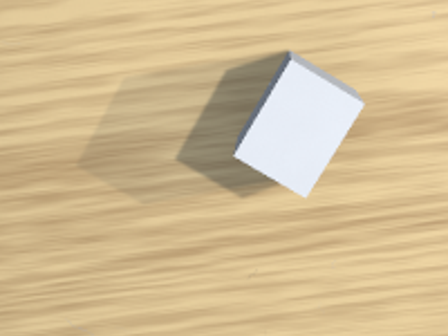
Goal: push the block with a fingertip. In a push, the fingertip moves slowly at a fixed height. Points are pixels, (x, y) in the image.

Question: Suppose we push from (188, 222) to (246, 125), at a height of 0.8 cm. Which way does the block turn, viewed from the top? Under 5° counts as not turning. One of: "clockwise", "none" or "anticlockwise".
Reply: clockwise
